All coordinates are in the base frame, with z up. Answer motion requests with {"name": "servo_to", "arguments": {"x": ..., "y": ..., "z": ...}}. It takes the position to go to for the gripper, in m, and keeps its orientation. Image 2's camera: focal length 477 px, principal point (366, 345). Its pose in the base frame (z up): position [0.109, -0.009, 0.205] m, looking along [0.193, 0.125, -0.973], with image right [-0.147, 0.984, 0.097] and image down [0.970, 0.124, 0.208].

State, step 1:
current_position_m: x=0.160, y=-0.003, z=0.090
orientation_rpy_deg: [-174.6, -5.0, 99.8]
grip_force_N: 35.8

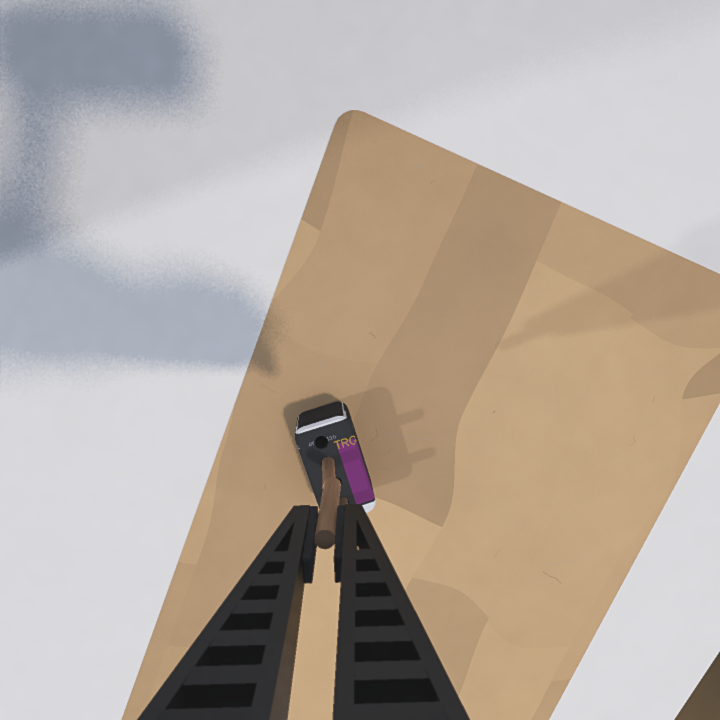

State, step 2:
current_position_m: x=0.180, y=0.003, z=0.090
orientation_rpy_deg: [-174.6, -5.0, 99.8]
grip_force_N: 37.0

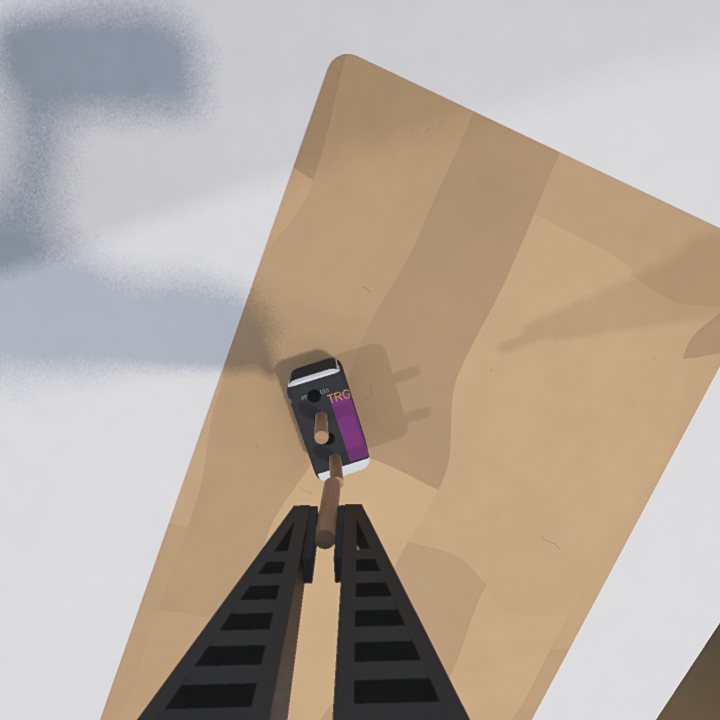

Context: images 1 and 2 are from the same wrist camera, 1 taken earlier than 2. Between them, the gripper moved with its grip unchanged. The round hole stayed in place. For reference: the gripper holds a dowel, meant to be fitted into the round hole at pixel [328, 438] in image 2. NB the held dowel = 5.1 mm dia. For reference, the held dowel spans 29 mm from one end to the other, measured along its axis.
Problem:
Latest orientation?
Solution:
[-174.6, -5.0, 99.8]
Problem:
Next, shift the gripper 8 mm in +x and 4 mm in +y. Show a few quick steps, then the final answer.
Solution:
Now at x=0.180, y=0.003, z=0.090
Move by x=0.008, y=0.004, z=0.000
x: 0.180 + 0.008 = 0.188
y: 0.003 + 0.004 = 0.007
z: 0.090 + 0.000 = 0.090
Final answer: {"name": "servo_to", "arguments": {"x": 0.188, "y": 0.007, "z": 0.090}}
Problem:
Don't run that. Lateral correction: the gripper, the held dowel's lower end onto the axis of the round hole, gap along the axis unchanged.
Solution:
{"name": "servo_to", "arguments": {"x": 0.188, "y": 0.004, "z": 0.090}}
